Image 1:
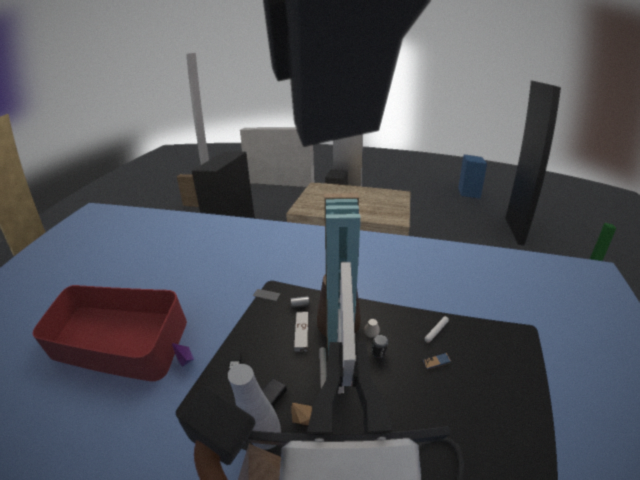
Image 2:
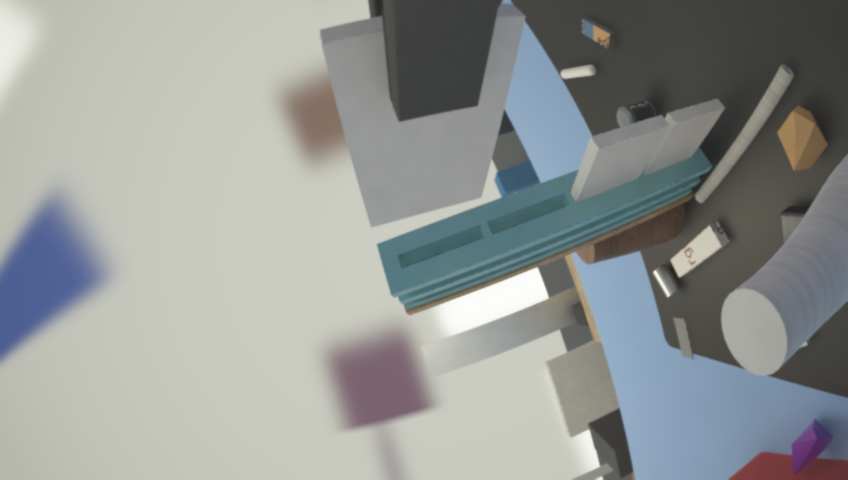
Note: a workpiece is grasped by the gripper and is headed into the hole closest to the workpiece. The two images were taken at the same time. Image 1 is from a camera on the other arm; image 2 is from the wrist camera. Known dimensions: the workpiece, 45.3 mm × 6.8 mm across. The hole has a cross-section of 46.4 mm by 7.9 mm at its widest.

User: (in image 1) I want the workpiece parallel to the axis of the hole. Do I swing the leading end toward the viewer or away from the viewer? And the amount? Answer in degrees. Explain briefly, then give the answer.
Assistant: Leading end at [344, 281]
50 mm back along its center line: [346, 336]
If it were straight, that would be at [347, 328]
The difference has a component of 8.9 px away from the viewer
At about 0.94 px/mm, that's 8.9 / 0.94 = 9.5 mm
Its rear end leans asin(9.5 / 50) = 11° that way, so its leading end points toward the viewer
Answer: 11 degrees away
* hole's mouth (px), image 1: [343, 249]
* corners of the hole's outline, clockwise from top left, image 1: [339, 227], [348, 227], [346, 269], [338, 269]
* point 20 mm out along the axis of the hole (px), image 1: [344, 262]
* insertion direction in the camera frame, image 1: [0.02, -0.53, 0.85]
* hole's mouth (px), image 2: [441, 246]
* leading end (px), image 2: [425, 205]
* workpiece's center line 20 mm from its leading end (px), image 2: [425, 175]
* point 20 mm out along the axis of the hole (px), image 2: [435, 230]
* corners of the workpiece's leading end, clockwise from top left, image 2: [367, 213], [475, 184], [481, 198], [371, 228]
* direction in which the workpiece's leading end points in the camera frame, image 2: [0.00, 0.43, 0.90]
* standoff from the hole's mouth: 46.3 mm
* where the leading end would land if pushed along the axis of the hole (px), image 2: [441, 247]
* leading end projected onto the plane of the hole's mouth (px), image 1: [342, 249]
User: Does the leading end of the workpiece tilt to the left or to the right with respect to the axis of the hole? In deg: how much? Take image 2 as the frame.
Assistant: 11 degrees left
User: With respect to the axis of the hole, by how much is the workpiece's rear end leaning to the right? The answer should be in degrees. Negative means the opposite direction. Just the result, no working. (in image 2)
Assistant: 11
